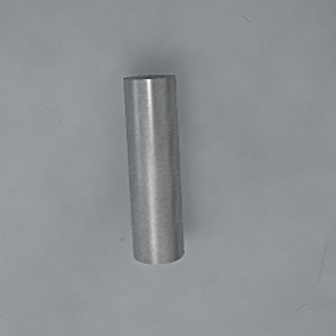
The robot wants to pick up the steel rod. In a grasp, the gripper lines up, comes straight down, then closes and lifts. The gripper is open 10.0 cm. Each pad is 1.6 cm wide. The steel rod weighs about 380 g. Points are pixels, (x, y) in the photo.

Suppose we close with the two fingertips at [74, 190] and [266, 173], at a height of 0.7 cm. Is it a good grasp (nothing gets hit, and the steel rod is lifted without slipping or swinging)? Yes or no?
Yes
